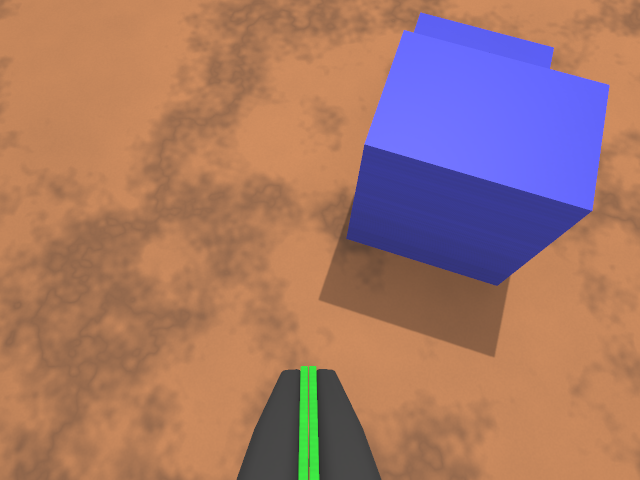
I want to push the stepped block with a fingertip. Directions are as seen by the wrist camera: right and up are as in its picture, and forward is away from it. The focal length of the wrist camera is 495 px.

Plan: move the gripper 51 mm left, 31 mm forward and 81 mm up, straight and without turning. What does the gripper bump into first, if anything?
Nothing

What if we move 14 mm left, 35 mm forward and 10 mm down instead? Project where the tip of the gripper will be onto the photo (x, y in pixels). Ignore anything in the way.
[265, 384]

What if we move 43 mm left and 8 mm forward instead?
[136, 375]
